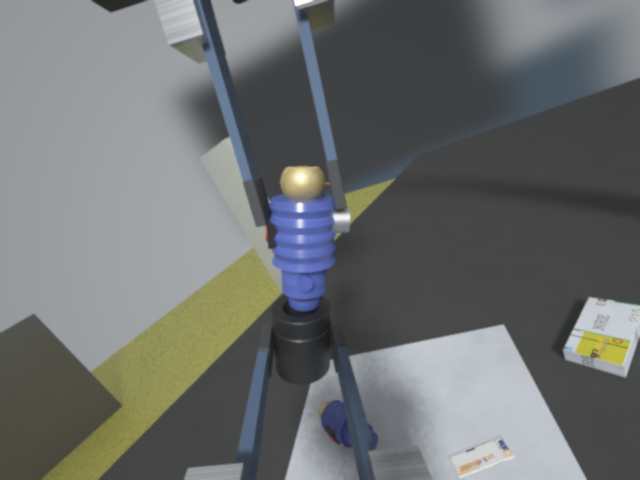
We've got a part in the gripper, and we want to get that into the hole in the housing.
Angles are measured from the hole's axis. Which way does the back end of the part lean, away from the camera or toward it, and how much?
Away from the camera, 2 degrees.
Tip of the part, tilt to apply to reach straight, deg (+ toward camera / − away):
-2°
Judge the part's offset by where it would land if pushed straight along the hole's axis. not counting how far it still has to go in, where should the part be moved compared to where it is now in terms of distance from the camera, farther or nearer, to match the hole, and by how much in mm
nearer, 2 mm
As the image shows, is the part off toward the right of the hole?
Yes
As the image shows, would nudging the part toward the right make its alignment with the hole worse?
Yes
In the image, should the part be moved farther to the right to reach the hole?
No
